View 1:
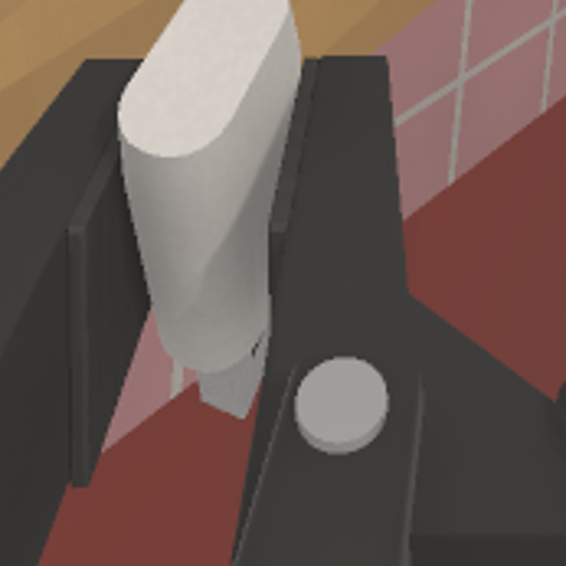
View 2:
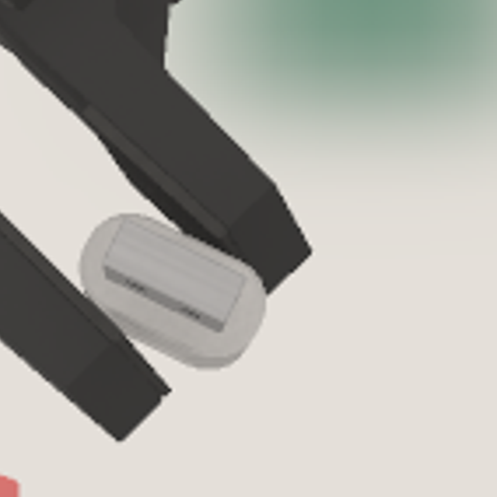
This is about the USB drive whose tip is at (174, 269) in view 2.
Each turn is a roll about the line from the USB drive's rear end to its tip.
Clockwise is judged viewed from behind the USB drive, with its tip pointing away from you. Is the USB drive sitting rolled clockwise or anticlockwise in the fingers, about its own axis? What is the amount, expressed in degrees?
Clockwise, 19°
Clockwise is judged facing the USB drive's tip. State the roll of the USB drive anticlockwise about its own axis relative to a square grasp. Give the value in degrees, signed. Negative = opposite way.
19
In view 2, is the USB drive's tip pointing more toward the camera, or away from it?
Toward
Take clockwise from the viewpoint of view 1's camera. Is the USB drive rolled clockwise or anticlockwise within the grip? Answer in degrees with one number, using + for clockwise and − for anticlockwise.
19
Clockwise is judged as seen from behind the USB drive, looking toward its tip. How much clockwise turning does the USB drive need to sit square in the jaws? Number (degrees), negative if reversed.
-19
